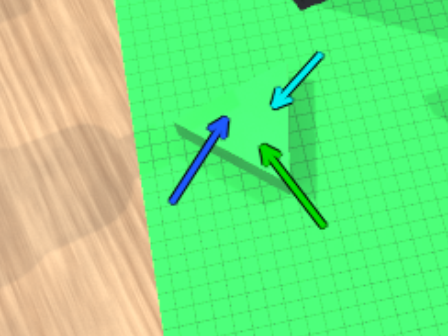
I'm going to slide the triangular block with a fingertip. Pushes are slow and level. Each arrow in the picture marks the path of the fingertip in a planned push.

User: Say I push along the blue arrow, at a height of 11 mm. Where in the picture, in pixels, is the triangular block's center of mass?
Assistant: (251, 127)

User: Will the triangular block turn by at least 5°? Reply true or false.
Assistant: true
